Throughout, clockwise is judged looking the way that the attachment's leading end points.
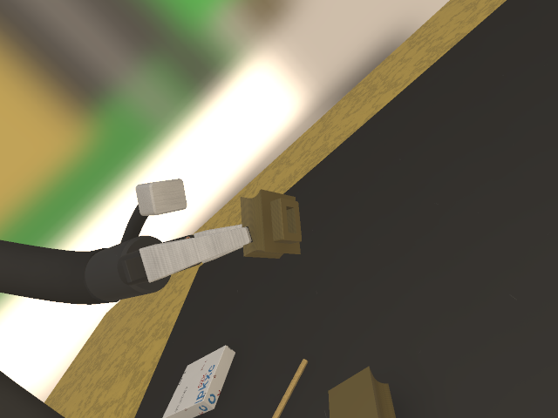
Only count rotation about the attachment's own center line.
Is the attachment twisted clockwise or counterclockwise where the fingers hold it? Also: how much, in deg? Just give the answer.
18° counterclockwise
